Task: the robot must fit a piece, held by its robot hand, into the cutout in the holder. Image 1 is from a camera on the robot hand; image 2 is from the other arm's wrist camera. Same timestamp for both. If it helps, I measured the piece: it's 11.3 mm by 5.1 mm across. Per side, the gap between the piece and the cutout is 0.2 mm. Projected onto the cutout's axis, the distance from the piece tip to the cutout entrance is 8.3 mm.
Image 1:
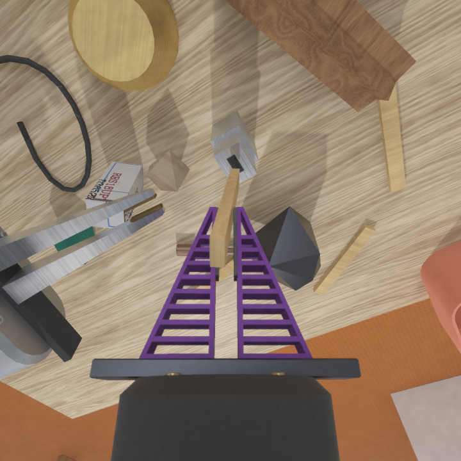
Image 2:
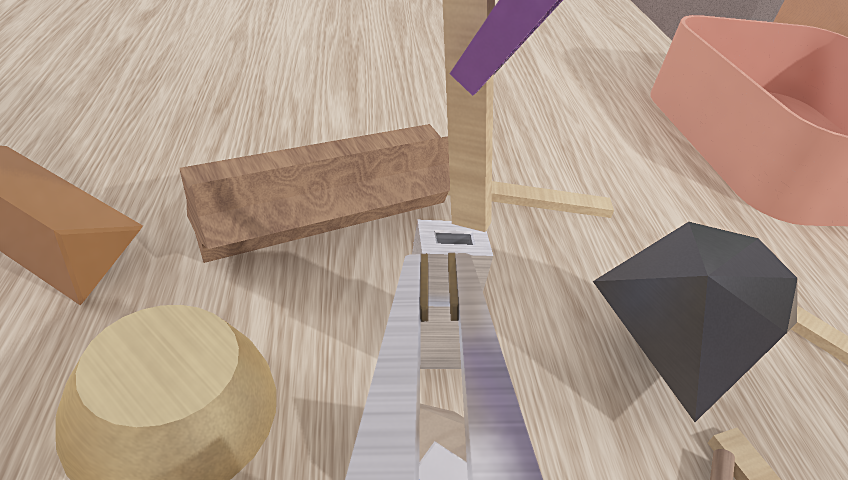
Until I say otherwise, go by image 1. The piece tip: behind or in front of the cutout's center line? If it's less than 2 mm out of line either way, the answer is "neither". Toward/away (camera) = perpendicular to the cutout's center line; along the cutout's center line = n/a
Behind
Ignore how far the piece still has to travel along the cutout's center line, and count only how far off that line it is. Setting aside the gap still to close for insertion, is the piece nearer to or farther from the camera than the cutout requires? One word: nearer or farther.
farther
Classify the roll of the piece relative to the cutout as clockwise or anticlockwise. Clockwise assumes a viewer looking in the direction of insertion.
Clockwise
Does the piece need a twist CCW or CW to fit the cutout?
It needs a 31° twist CCW.
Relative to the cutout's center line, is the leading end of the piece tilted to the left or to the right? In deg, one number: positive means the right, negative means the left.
5
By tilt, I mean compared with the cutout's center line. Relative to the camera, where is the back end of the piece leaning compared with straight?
Toward the camera
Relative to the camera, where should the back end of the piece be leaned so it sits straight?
Away from the camera
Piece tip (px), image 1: (234, 178)
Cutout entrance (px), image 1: (235, 165)
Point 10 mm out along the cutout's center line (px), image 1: (235, 172)
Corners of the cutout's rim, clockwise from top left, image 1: (226, 159), (234, 154), (244, 170), (236, 175)
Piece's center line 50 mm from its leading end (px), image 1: (227, 210)
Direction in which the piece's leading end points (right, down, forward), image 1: [0.08, -0.43, 0.90]
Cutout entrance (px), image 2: (454, 237)
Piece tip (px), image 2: (471, 223)
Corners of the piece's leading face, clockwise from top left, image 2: (458, 214), (491, 222), (485, 232), (451, 223)
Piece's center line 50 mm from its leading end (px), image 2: (469, 72)
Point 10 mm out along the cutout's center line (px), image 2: (460, 213)
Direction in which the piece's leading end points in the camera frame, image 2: [0.06, 0.76, 0.65]
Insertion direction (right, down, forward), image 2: [-0.14, 0.75, 0.64]
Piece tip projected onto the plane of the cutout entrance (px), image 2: (466, 243)
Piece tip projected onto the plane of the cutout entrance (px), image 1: (234, 172)
